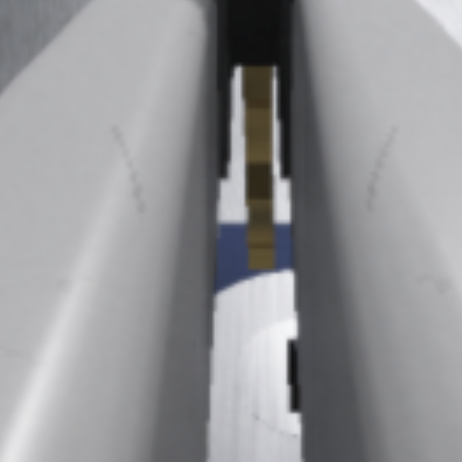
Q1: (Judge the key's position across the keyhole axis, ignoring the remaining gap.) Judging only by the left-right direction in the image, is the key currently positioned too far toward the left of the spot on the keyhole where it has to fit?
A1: Yes
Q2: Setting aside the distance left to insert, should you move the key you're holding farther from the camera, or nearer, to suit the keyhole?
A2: Nearer
